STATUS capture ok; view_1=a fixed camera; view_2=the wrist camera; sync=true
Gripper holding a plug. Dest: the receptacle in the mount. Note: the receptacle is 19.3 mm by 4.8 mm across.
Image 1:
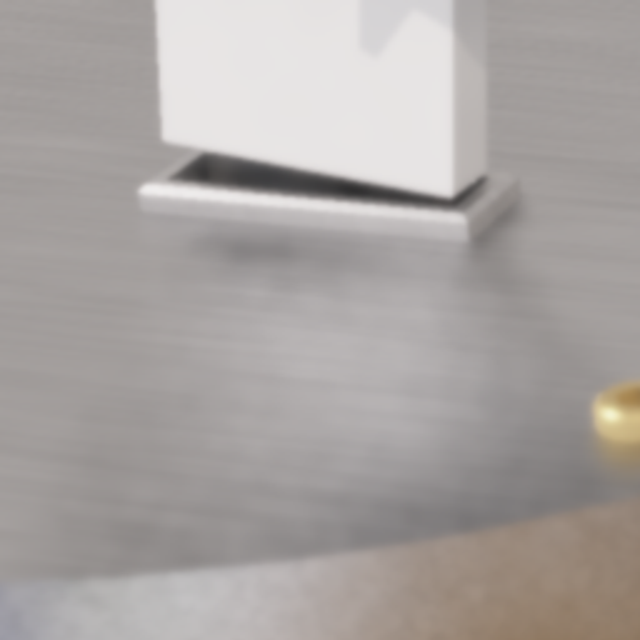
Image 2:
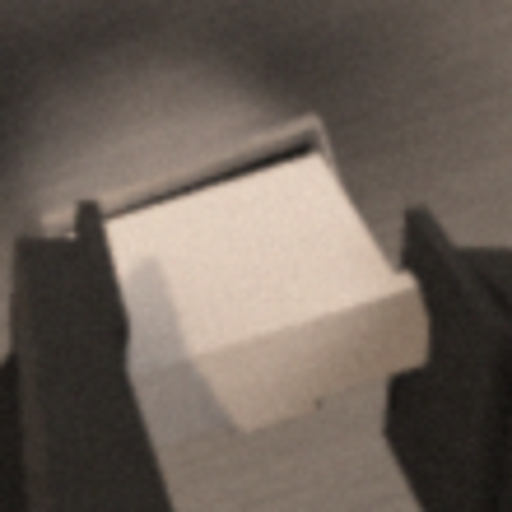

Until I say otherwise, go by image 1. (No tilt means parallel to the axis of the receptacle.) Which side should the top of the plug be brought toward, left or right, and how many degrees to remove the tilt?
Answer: Left, 7°
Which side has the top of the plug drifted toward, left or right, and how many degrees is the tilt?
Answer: Right, 7°
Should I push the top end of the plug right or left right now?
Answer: Left
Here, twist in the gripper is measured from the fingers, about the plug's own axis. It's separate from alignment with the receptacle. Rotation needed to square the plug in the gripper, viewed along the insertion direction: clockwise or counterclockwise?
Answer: Clockwise
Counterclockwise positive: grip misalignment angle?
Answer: +21°
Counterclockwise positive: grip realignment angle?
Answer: -21°
